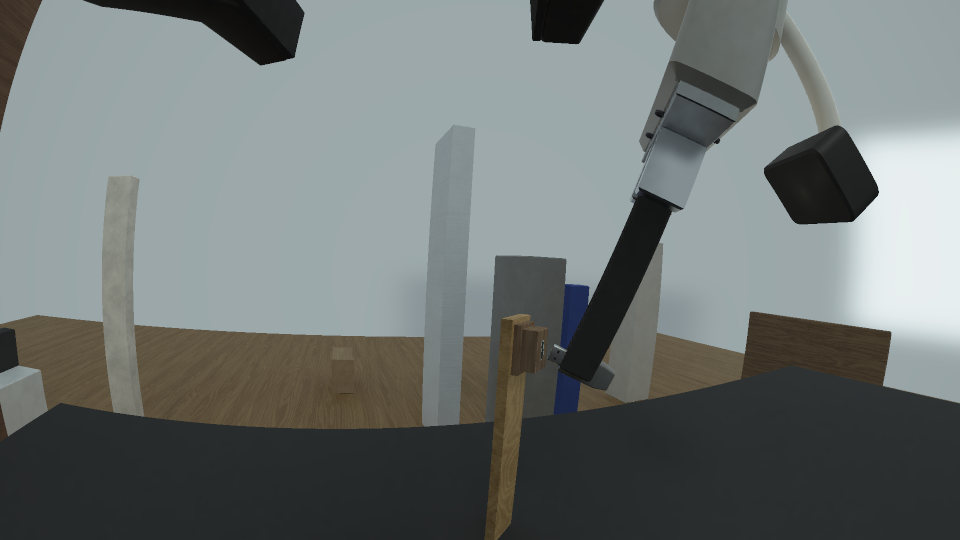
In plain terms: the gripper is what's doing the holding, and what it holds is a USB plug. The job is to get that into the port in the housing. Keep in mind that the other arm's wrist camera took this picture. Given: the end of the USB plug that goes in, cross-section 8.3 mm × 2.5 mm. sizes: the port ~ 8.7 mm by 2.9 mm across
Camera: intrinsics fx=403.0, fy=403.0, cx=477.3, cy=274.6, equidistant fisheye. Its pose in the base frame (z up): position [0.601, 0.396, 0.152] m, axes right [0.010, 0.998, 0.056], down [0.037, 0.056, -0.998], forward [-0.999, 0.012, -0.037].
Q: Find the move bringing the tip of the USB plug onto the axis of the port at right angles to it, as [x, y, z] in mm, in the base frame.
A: [0.0, 0.0, 0.1]

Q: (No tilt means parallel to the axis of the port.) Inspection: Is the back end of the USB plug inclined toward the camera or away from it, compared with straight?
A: The back end is inclined 17° away from the camera.

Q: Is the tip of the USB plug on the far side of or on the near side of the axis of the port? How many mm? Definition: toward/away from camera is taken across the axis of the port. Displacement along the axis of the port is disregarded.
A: 0.1 mm to the far side

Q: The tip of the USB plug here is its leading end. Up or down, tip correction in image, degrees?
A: Down 18°

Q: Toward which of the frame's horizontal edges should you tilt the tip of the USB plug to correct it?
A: Toward the bottom edge

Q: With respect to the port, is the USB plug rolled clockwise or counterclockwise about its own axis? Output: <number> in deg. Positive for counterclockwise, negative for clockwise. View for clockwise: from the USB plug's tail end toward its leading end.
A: 0

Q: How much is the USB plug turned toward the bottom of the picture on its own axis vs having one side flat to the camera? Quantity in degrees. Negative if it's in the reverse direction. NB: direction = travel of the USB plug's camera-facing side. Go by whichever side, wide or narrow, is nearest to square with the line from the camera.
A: 15

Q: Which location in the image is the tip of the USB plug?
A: [550, 351]

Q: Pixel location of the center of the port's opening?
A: [542, 350]

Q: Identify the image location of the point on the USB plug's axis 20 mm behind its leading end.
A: [588, 370]

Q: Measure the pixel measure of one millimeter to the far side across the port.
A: 0.6

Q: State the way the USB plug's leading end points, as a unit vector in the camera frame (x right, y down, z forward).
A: [-0.88, -0.42, 0.23]

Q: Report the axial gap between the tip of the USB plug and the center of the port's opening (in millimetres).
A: 4.1

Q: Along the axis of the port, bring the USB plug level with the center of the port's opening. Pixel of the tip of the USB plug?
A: [542, 350]

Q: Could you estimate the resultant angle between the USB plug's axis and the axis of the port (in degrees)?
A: 25
